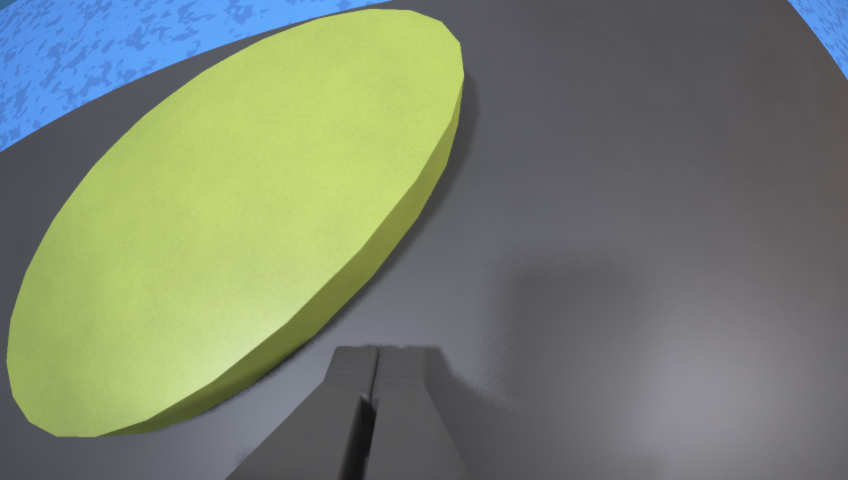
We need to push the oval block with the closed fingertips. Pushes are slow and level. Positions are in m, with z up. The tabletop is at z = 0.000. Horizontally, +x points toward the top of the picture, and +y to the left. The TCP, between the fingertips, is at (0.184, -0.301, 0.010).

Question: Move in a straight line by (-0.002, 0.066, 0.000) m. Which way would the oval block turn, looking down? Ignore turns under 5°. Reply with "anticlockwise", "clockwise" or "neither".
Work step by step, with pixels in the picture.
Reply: The push goes from (380, 377) to (148, 365).
In the picture, it goes mostly left.
The center of mass is at (216, 217).
The push's line passes below the center of mass.
Pushing left, below the center of mass, turns it clockwise.
Answer: clockwise
